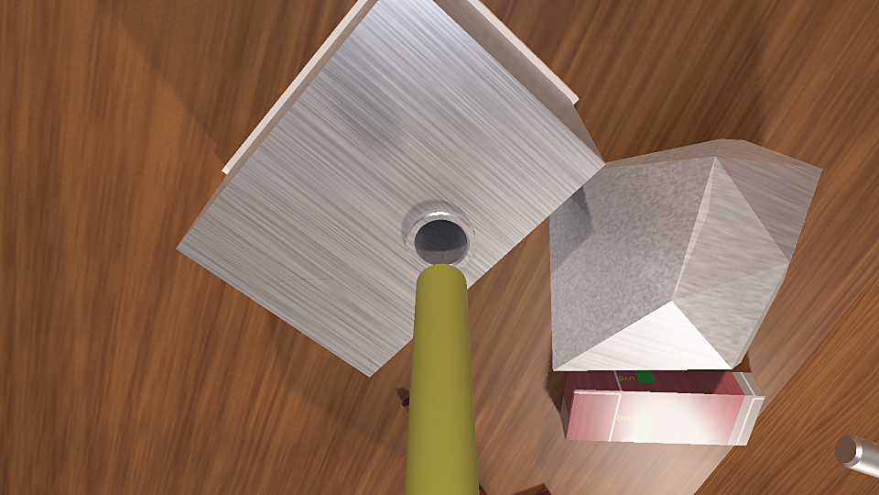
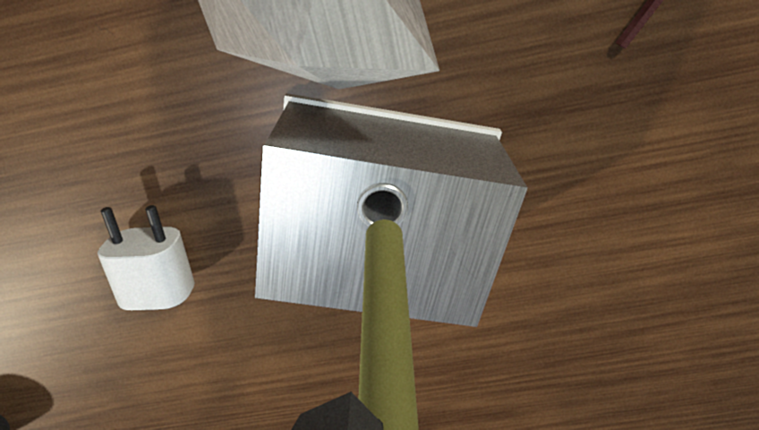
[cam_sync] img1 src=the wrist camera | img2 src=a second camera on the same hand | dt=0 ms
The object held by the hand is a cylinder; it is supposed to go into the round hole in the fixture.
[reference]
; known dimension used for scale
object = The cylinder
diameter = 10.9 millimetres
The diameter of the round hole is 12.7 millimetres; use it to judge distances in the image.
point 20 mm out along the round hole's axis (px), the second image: [383, 242]
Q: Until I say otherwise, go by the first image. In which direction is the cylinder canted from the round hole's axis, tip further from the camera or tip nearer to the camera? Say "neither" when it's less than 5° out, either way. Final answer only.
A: neither
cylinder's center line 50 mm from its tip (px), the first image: [441, 469]
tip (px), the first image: [441, 285]
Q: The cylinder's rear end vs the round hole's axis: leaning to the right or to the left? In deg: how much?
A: 0°
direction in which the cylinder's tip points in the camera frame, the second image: [0.00, -0.50, 0.87]
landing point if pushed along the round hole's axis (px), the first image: [441, 246]
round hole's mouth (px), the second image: [382, 208]
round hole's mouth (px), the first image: [440, 244]
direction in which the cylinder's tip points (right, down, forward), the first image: [0.00, -0.50, 0.87]
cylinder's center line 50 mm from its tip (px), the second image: [386, 367]
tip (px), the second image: [384, 235]
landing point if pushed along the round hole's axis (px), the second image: [383, 207]
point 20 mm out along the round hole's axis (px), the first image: [440, 291]
